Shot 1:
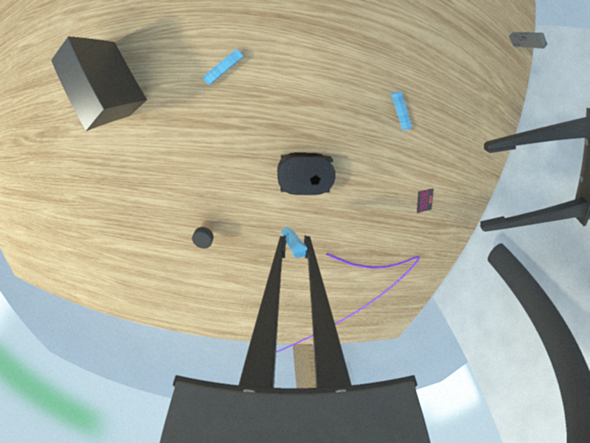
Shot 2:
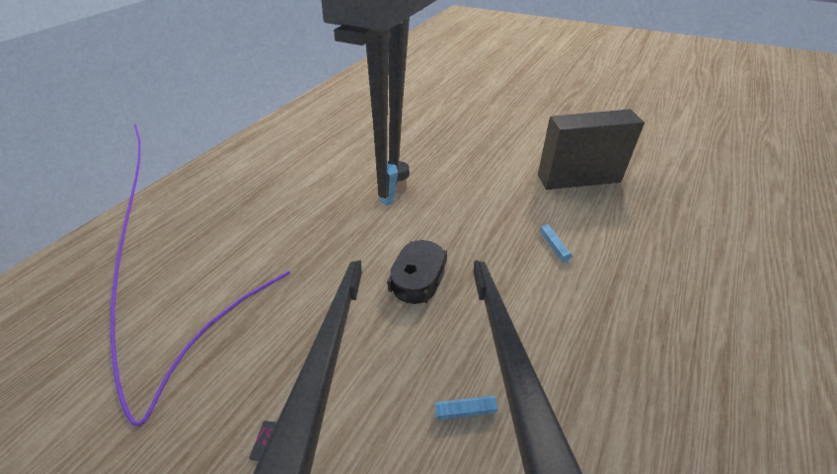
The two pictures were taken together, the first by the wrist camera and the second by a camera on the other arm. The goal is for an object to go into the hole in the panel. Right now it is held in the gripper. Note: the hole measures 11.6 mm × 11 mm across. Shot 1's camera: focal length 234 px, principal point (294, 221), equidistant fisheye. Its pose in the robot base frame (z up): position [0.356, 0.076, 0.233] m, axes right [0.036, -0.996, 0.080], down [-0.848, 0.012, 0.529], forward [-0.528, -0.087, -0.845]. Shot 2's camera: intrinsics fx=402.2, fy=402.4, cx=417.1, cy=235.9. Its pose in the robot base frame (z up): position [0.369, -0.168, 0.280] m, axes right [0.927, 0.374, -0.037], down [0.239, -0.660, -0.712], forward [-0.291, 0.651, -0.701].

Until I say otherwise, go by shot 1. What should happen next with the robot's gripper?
Tilt the object's rear end 13° to the left and 12° away from the viewer, pivoting on its tip. Roll it 2° clockwise, as seen from its rear end. Shift the object 36.4 mm to the right and 23.5 mm toward the viewer. Then push it straight in.
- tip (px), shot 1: (287, 232)
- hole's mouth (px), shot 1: (315, 180)
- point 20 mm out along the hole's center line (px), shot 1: (318, 188)
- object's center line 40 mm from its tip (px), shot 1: (299, 251)
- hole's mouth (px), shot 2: (410, 269)
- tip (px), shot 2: (386, 200)
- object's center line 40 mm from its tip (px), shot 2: (390, 169)
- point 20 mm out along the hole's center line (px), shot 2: (409, 253)
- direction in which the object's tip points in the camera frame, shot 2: [-0.14, 0.50, 0.85]
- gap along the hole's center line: 44.2 mm
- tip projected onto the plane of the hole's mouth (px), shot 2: (391, 237)
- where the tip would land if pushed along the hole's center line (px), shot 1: (284, 208)
